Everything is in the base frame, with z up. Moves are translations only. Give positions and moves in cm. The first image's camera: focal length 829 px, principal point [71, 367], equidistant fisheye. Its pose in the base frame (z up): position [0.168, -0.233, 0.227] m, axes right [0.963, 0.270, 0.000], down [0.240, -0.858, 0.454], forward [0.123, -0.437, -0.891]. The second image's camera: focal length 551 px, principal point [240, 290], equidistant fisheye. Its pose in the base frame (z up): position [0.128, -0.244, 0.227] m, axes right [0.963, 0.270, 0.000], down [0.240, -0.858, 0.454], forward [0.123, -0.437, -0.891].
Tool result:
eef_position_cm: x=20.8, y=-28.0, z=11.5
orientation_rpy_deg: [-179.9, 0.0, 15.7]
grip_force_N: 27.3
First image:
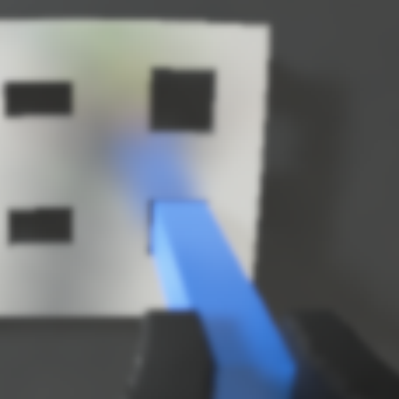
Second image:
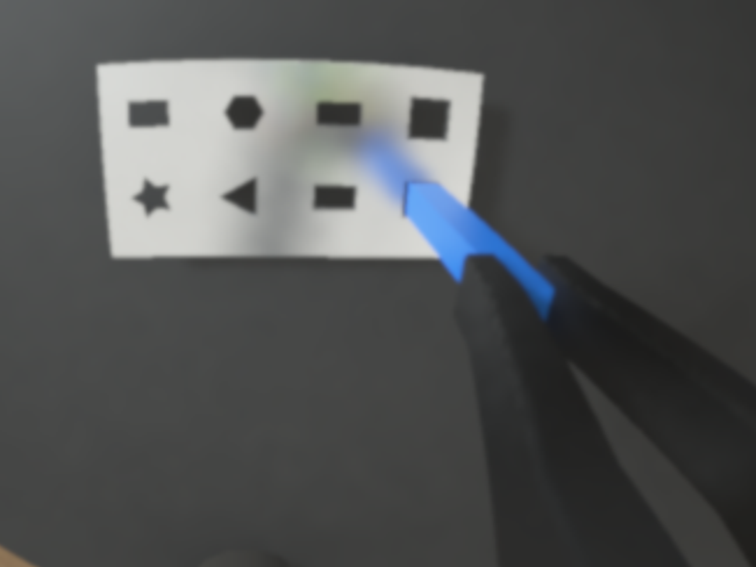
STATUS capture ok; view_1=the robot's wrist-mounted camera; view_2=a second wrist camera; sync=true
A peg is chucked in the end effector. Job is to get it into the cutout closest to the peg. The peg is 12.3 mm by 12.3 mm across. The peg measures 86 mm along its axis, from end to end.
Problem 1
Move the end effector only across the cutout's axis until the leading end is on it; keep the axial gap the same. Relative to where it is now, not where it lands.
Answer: x=0.0, y=-0.1, z=0.0
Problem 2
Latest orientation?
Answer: [-179.9, 0.0, 15.7]
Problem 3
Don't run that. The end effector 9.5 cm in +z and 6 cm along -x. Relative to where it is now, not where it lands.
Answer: x=-6.0, y=0.0, z=9.5
